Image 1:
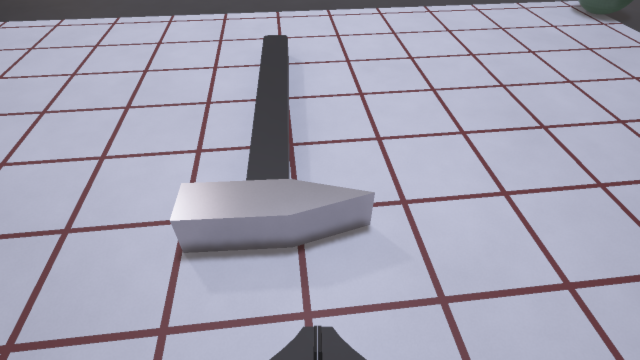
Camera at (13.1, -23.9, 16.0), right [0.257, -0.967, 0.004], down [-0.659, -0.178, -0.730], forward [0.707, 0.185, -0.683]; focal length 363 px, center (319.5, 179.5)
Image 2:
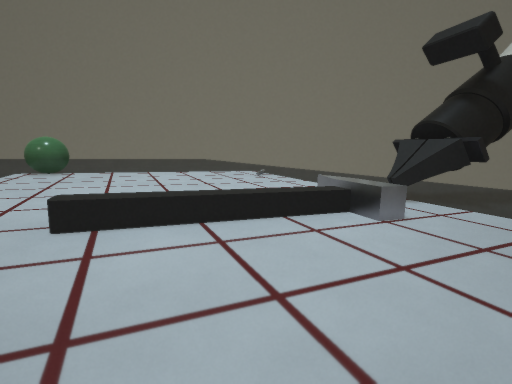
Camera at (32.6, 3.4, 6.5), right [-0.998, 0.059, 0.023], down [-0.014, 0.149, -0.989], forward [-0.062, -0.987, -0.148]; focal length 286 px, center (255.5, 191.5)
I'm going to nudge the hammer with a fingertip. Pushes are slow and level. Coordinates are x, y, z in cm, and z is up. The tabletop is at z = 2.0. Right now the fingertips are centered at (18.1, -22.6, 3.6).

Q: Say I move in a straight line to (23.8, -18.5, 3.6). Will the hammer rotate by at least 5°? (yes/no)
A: no

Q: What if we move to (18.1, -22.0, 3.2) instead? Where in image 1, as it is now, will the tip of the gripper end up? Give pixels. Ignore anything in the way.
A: (301, 343)

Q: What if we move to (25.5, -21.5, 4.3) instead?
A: (336, 179)

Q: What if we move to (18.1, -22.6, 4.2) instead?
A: (317, 336)

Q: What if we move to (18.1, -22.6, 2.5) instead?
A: (317, 355)
